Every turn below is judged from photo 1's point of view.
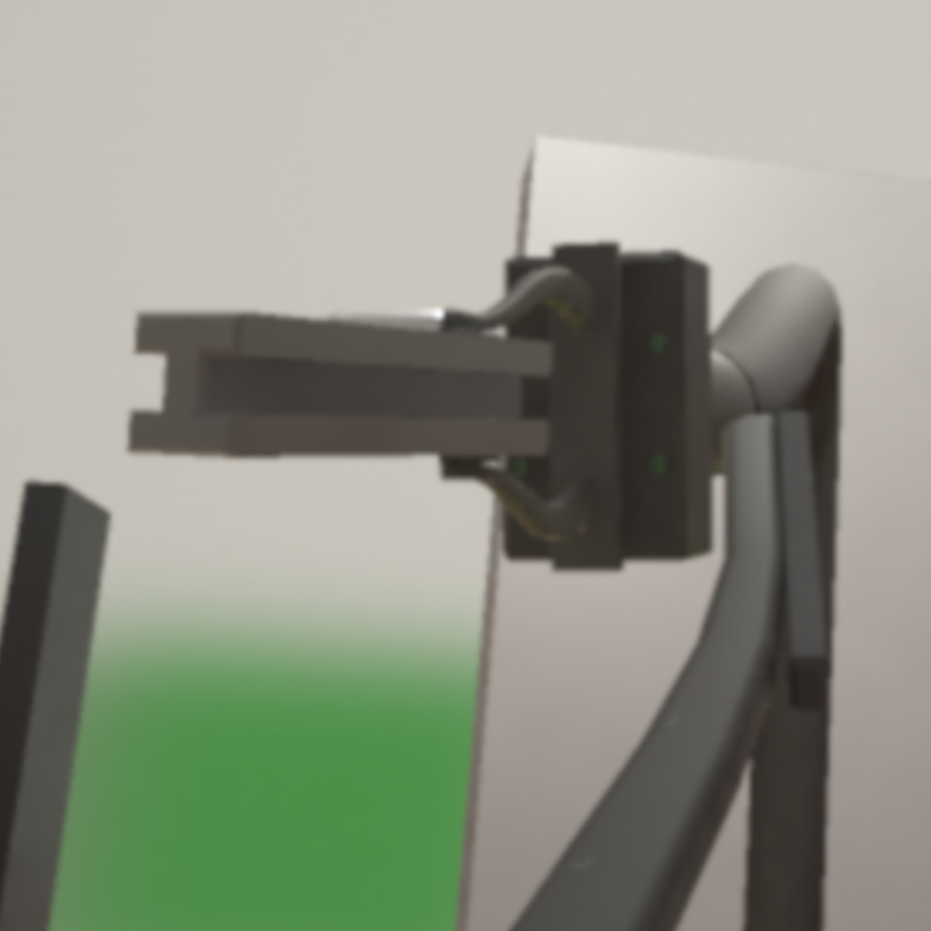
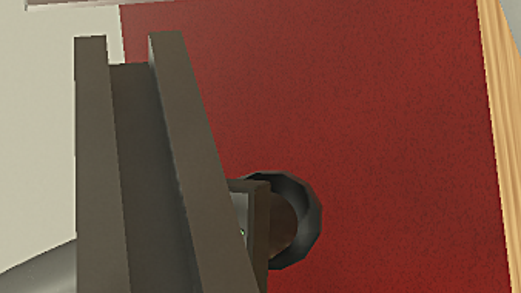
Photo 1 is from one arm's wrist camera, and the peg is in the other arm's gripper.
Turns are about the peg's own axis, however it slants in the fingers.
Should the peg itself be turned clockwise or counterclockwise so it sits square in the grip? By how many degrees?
3° counterclockwise
